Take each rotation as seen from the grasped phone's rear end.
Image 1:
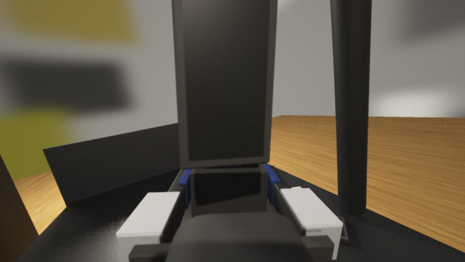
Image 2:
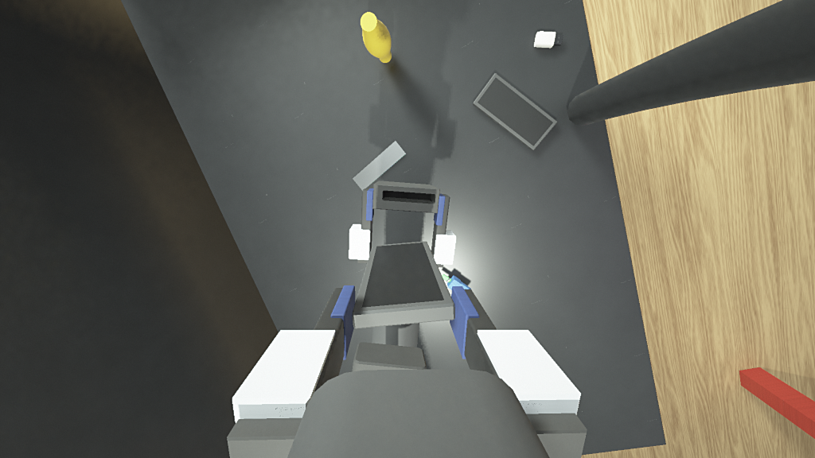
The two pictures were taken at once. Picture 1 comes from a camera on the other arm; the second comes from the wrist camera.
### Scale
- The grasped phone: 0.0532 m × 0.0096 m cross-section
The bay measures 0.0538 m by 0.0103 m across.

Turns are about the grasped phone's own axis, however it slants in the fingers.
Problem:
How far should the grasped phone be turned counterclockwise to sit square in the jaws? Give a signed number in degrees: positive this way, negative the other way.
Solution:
-6
